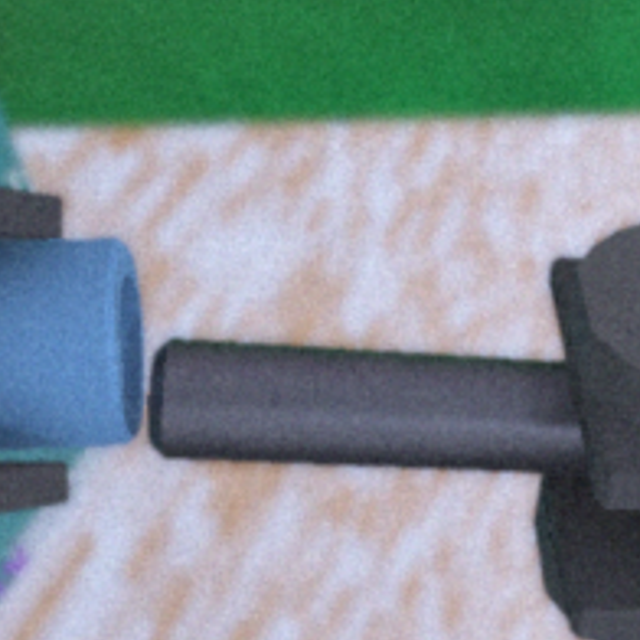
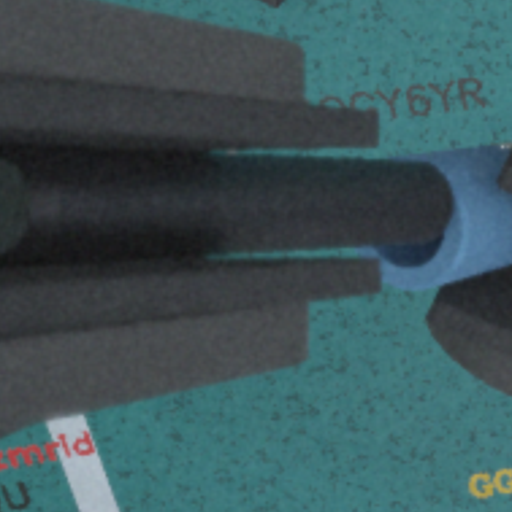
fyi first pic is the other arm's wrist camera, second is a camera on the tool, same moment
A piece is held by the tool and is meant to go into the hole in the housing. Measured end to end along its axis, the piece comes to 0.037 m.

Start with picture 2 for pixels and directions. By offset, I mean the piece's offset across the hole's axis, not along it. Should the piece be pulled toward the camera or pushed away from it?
pushed

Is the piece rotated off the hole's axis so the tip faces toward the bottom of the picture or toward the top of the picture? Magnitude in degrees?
down, 6°

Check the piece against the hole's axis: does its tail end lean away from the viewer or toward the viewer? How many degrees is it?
toward, 1°
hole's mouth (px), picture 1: (131, 341)
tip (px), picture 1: (151, 397)
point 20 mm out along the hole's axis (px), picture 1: (489, 331)
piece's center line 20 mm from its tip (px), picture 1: (510, 415)
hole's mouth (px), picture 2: (404, 223)
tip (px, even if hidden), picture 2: (423, 202)
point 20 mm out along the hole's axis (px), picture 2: (220, 261)
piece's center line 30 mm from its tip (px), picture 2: (110, 204)
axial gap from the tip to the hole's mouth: 1 mm
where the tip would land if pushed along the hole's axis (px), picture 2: (431, 200)
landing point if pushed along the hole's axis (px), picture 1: (130, 398)
